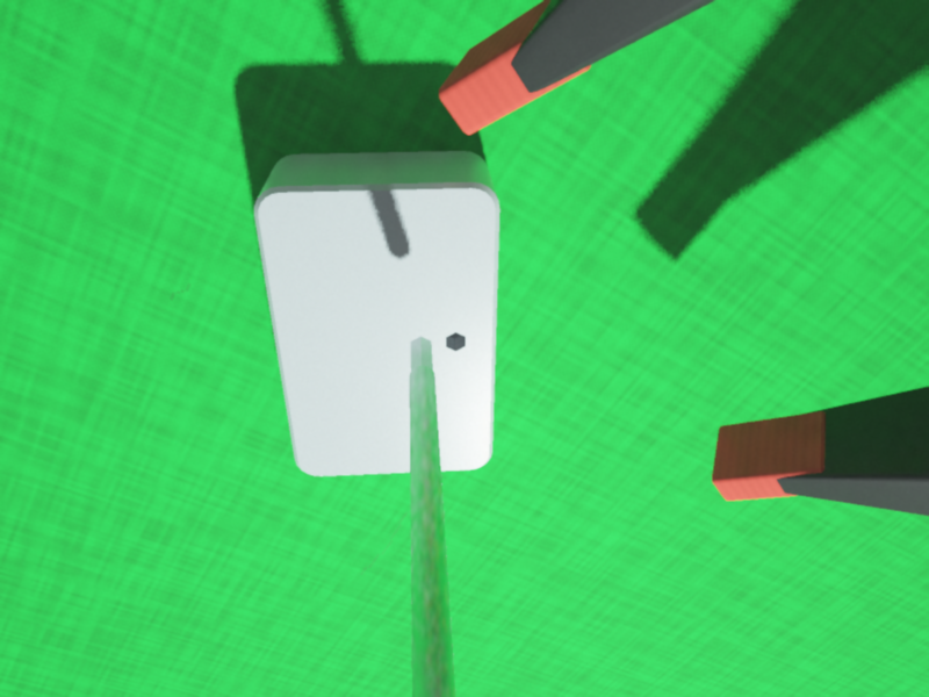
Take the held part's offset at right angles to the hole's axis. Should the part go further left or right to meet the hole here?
right
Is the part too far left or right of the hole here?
left
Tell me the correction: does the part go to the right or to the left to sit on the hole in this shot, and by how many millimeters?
To the right, 6.7 millimeters
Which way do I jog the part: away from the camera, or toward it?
away
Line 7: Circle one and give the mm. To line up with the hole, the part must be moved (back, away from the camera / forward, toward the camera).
Back, away from the camera, 8.5 mm
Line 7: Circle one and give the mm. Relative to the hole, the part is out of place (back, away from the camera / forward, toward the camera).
Forward, toward the camera, 8.5 mm
